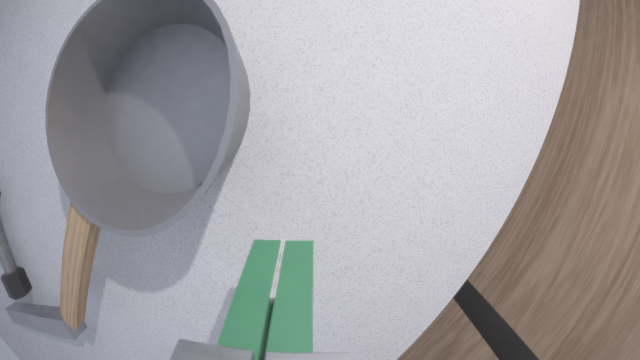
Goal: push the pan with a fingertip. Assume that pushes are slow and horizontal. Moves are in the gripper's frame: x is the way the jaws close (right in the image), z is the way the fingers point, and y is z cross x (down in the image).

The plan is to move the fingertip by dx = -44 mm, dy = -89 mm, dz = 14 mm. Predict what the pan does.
It slides, and turns counterclockwise by about 35° (seen from above).
